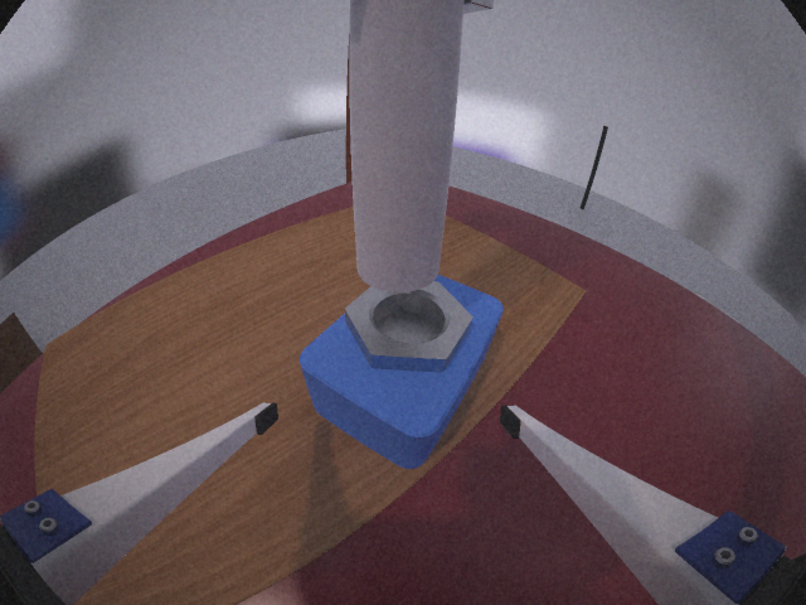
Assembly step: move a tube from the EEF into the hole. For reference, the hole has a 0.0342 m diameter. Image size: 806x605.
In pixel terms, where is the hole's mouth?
[409, 313]
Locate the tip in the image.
[398, 266]
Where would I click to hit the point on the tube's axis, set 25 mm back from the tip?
[399, 211]
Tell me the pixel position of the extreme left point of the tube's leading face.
[358, 264]
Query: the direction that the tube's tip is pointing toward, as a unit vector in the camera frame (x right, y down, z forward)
[-0.03, 0.75, 0.66]
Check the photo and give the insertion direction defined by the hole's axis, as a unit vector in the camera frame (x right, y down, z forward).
[-0.07, 0.76, 0.65]
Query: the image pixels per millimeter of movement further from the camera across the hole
1.4
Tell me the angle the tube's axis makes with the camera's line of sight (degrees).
55.2
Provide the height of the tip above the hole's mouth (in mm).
25
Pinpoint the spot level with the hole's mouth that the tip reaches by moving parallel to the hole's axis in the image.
[395, 311]
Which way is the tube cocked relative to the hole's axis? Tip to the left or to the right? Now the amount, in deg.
2.0° right
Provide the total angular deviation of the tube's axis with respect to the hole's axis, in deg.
2.3
